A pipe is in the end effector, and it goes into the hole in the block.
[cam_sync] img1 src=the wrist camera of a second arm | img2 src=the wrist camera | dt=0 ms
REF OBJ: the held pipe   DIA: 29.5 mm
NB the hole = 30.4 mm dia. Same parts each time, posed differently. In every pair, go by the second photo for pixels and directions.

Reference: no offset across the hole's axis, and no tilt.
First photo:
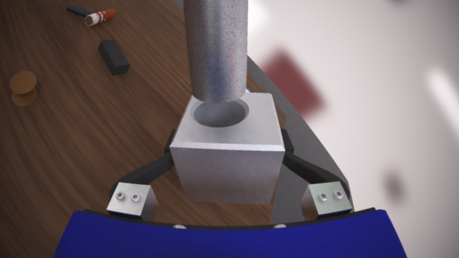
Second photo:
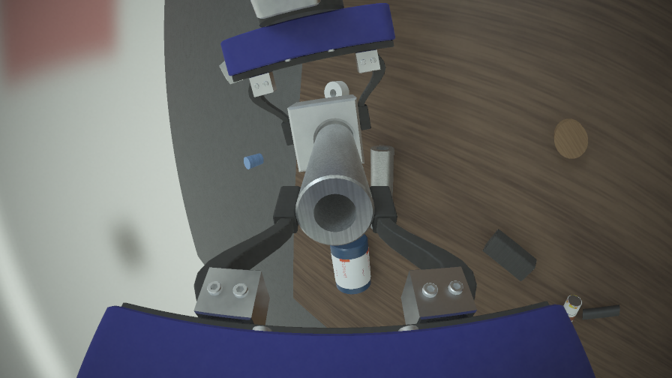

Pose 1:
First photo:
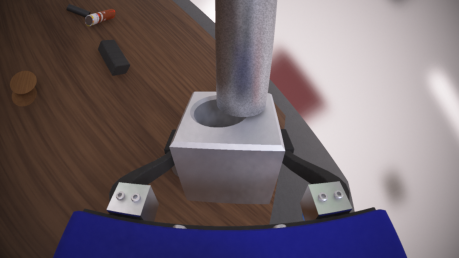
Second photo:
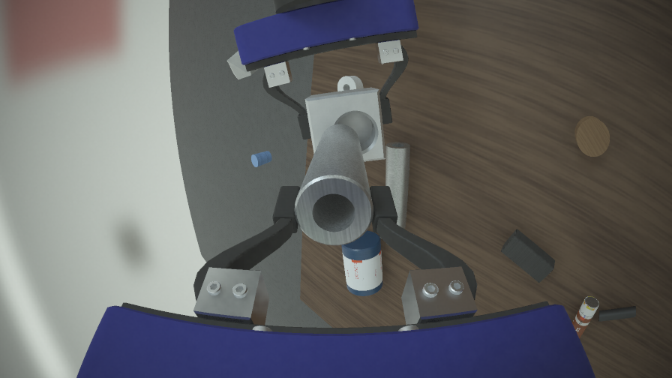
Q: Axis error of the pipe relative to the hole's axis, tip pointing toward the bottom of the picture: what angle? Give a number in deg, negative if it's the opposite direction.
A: 0
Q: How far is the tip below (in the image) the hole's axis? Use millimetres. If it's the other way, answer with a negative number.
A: 8
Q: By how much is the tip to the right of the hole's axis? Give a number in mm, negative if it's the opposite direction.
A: -12
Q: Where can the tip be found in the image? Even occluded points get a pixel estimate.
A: [339, 143]
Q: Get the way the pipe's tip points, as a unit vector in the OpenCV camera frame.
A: [0.03, -0.38, 0.92]
